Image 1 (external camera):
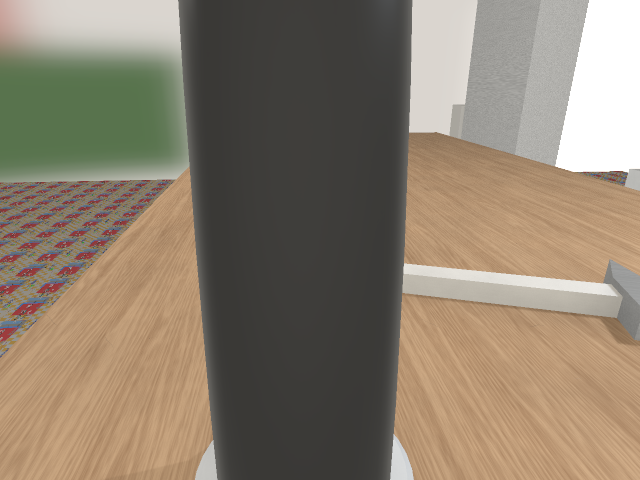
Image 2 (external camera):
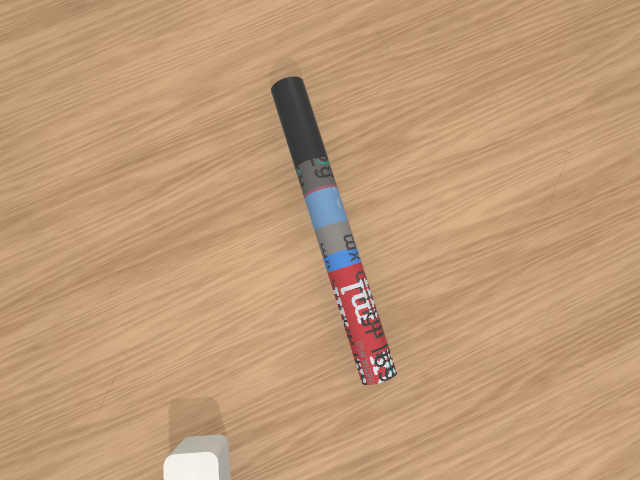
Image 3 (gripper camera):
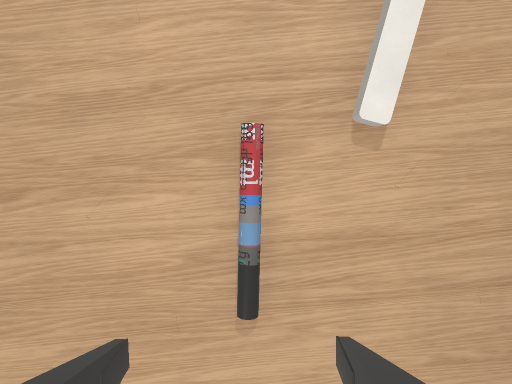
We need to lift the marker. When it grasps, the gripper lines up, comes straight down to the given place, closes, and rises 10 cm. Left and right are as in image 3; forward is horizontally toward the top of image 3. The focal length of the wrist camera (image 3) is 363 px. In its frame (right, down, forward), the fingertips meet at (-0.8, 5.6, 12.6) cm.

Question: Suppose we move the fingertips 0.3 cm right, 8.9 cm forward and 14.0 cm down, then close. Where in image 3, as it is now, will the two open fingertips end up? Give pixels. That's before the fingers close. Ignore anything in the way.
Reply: (198, 128) and (299, 126)

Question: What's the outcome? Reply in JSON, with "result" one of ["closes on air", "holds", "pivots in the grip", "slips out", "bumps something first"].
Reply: {"result": "holds"}
